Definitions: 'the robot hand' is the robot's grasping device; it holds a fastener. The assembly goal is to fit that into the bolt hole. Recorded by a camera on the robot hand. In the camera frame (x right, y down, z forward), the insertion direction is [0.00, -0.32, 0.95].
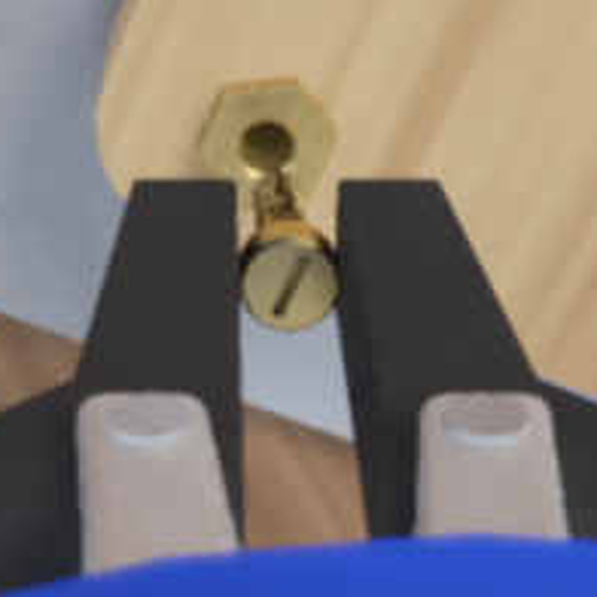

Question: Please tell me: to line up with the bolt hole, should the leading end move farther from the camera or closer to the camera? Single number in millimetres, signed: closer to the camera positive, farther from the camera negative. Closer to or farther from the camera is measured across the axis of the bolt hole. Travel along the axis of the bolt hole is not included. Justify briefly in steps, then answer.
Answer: Leading end at [276, 191], bolt hole at [266, 149]
Gap along the axis ≈ 9.0 mm
Pushed straight in, it lands at [273, 145]
Its miss has a component of 3.1 px closer to the camera
Scale that way ≈ 10.3 px/mm
Offset = 3.1 / 10.3 = 0.3 mm
Answer: -0.3

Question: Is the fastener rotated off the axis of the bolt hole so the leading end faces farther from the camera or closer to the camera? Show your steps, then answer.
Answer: Leading end at [276, 191]
10 mm back along its center line: [283, 238]
If it were straight, that would be at [280, 247]
The difference has a component of 8.7 px closer to the camera
At about 11.46 px/mm, that's 8.7 / 11.46 = 0.8 mm
Its rear end leans asin(0.8 / 10) = 5° that way, so its leading end points farther from the camera
Answer: Farther

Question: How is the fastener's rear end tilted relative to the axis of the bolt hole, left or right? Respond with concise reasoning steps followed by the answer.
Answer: Leading end at [276, 191]
10 mm back along its center line: [283, 238]
If it were straight, that would be at [280, 247]
The difference has a component of 3.6 px right
At about 12.79 px/mm, that's 3.6 / 12.79 = 0.3 mm
Its rear end leans asin(0.3 / 10) = 2° that way, so its leading end points left
Answer: Right

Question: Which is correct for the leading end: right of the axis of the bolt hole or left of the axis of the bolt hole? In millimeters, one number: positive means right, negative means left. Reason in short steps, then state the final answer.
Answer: Leading end at [276, 191], bolt hole at [266, 149]
Gap along the axis ≈ 9.0 mm
Pushed straight in, it lands at [273, 145]
Its miss has a component of 6.7 px right
Scale that way ≈ 11.28 px/mm
Offset = 6.7 / 11.28 = 0.6 mm
Answer: +0.6
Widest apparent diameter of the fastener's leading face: 48 px
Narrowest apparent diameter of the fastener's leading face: 44 px
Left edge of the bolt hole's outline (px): [238, 151]
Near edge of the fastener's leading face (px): [274, 168]
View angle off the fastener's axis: 22°
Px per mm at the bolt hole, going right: 11.3
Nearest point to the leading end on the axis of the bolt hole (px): [269, 194]
